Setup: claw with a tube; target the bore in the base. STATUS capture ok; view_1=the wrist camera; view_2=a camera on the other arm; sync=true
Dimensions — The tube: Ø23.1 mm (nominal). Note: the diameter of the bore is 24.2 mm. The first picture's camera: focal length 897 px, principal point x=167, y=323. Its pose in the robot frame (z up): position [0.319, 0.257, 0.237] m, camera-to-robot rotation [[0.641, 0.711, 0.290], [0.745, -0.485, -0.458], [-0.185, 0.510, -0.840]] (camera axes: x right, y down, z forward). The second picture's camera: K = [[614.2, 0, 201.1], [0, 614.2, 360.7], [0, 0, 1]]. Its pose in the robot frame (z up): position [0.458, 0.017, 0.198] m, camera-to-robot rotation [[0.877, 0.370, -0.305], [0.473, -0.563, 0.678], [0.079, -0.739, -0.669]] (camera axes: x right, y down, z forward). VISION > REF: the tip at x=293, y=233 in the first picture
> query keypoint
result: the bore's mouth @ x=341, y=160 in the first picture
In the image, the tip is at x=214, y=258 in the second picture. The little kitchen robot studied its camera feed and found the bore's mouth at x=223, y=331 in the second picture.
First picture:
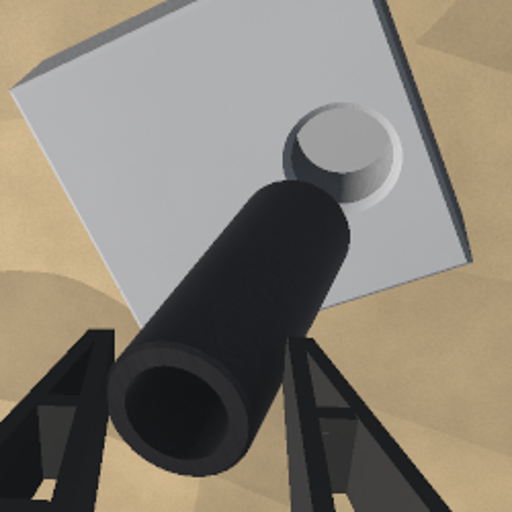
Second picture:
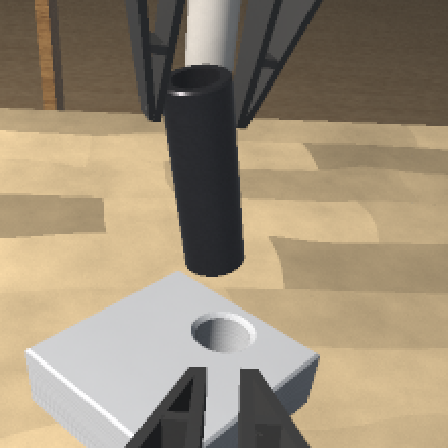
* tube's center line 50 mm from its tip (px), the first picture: x=214, y=354
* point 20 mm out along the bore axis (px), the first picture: x=339, y=192
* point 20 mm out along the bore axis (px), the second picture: x=228, y=294
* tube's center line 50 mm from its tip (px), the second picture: x=201, y=132
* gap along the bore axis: 39.5 mm
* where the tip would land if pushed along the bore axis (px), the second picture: x=206, y=337
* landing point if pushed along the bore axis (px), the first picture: x=304, y=164
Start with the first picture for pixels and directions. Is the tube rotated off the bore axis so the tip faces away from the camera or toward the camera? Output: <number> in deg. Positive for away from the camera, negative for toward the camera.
1
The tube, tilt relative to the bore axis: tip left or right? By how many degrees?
right, 11°
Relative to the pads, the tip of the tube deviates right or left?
right
